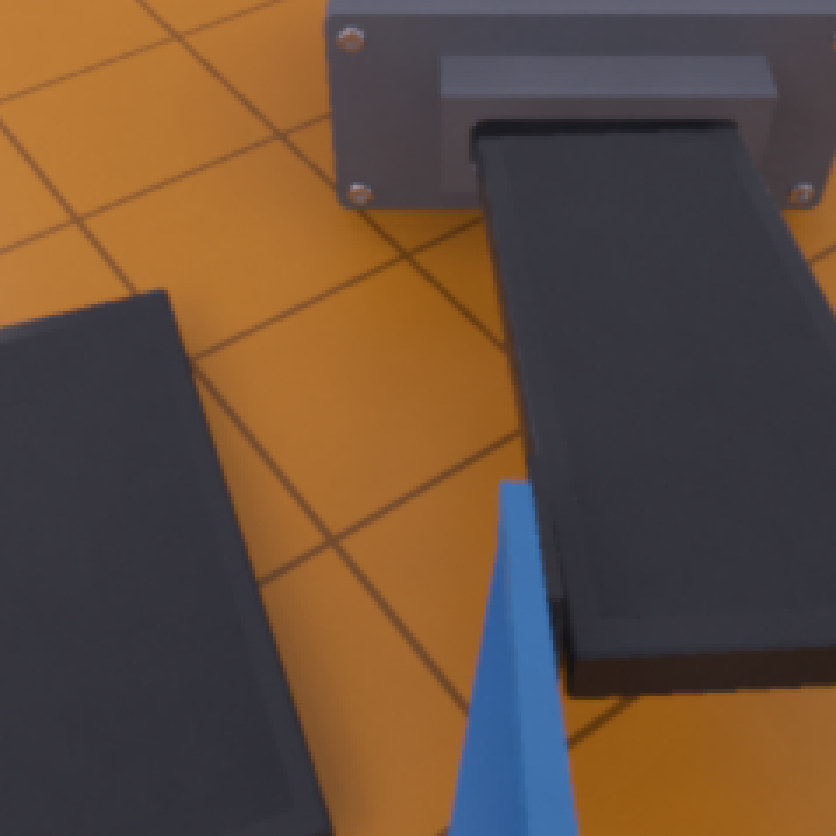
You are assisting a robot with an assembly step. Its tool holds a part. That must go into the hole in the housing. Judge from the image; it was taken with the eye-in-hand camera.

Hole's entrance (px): [602, 146]
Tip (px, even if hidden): [605, 152]
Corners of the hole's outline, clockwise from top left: [471, 120], [741, 120], [729, 170], [469, 170]
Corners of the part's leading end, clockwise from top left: [478, 139], [735, 130], [729, 166], [477, 174]
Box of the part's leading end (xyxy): [477, 130, 735, 174]
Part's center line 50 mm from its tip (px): [660, 309]
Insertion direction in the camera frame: [0.00, -0.74, 0.67]
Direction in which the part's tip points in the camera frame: [-0.06, -0.63, 0.77]
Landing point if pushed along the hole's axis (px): [599, 114]
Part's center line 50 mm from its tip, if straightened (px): [635, 343]
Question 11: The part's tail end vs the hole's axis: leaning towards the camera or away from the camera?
Towards
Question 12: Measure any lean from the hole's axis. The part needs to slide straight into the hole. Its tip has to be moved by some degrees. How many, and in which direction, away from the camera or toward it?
7.5 degrees, toward the camera.
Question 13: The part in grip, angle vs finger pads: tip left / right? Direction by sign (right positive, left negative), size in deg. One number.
-3.4
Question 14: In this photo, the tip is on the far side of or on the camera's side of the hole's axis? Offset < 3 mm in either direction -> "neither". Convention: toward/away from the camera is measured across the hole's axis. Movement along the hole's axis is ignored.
Camera's side
